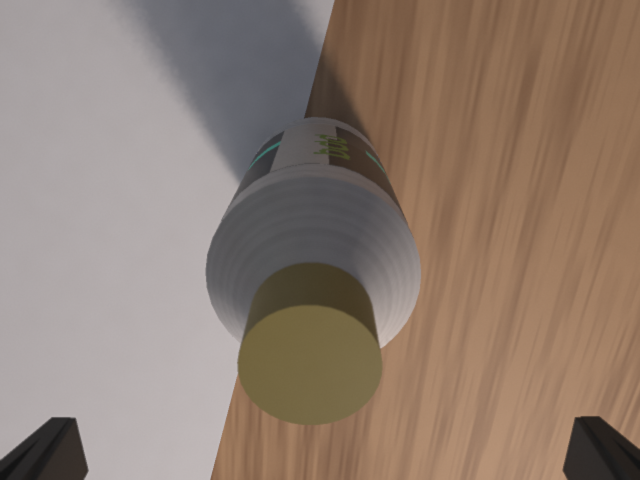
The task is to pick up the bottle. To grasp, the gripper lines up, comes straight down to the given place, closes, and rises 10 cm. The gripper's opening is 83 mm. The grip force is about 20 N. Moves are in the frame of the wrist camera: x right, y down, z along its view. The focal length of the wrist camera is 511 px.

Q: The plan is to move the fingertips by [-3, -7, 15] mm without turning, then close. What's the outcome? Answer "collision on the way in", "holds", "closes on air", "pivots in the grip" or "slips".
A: holds
